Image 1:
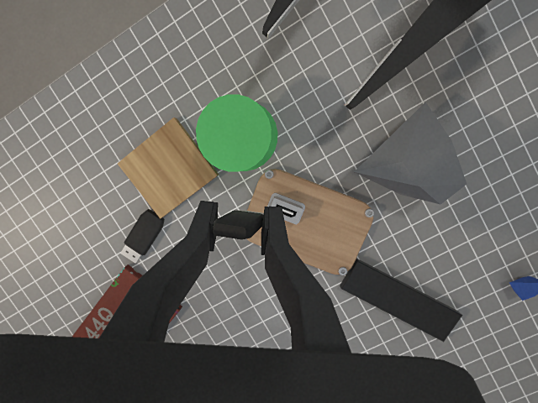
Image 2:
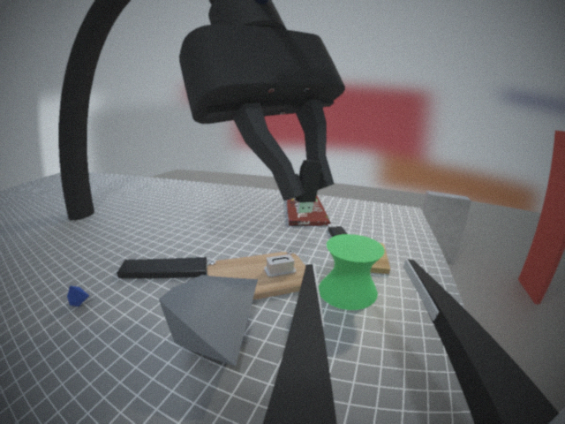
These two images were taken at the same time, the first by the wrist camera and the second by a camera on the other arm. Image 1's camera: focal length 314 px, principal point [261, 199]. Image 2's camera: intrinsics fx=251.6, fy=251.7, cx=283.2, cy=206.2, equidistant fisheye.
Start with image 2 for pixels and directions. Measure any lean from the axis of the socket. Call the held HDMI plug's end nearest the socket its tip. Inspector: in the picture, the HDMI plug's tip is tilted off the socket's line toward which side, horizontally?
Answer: Left
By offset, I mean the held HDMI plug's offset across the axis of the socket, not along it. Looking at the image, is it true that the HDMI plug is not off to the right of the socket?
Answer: No
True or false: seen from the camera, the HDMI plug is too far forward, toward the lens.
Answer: False
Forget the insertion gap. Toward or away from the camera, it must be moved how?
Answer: Toward the camera
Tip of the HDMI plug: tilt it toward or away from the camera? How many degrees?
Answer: Away, 3°
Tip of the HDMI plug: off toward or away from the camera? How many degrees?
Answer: Toward, 3°
